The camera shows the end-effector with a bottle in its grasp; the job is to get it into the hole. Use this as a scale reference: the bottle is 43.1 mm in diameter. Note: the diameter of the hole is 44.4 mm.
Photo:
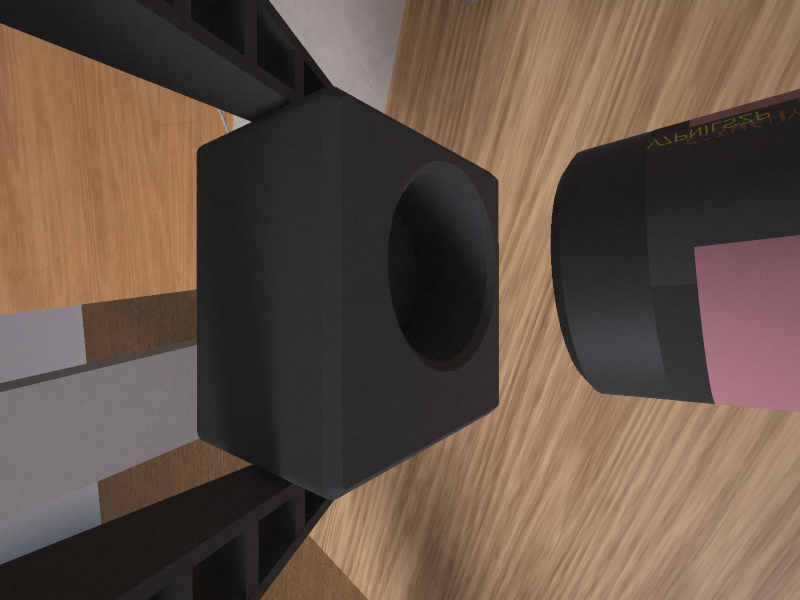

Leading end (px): (589, 272)
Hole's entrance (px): (453, 267)
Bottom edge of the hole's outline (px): (456, 360)
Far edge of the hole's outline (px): (493, 266)
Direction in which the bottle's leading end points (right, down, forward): [-0.76, 0.07, 0.65]
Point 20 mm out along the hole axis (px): (539, 263)
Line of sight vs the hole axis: 60.1 degrees
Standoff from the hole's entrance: 29.8 mm
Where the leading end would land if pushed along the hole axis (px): (448, 277)
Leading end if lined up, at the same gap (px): (591, 260)
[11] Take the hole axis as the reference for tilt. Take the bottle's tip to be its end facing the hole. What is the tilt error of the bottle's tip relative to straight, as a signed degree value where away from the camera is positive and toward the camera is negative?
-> +2.5°
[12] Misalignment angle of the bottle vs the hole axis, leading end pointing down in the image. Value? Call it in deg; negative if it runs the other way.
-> 3.9
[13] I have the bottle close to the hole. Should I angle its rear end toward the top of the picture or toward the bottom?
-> Bottom
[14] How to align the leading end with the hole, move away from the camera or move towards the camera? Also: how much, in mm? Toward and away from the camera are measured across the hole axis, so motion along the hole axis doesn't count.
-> Away, 2.1 mm
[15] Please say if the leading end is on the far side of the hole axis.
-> No
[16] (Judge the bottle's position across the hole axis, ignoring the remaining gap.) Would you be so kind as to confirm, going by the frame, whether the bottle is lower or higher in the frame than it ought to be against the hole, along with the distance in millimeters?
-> Lower, 2.2 mm
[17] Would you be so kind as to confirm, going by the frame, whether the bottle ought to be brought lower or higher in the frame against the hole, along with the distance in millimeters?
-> Higher, 2.2 mm
